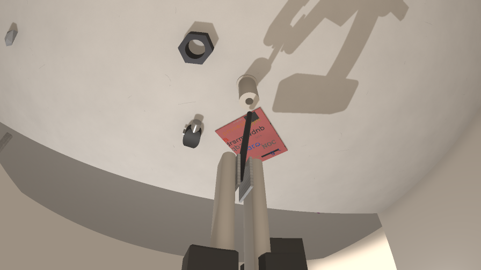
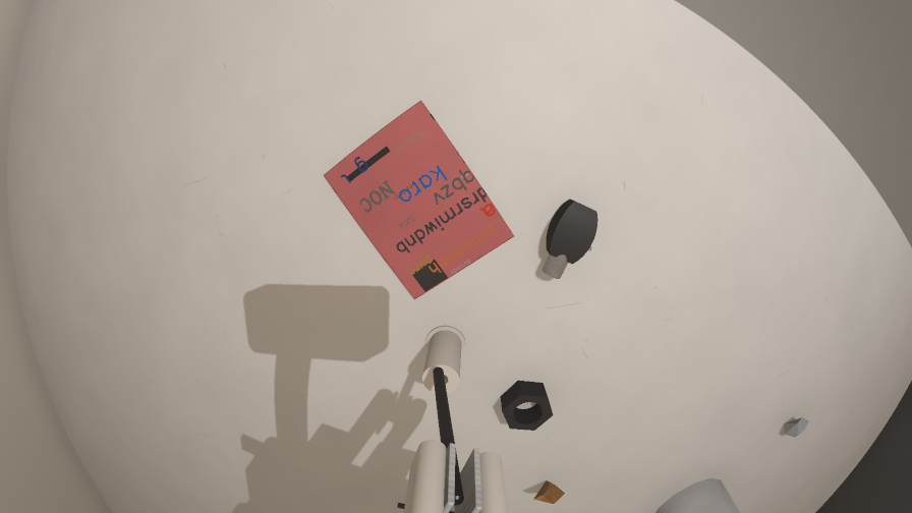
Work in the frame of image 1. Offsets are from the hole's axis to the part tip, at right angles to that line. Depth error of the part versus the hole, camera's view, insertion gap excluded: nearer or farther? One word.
farther
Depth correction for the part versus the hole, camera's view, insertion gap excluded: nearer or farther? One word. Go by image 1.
nearer
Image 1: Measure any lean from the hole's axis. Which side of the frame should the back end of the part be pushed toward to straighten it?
Right
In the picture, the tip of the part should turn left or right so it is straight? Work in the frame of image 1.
left
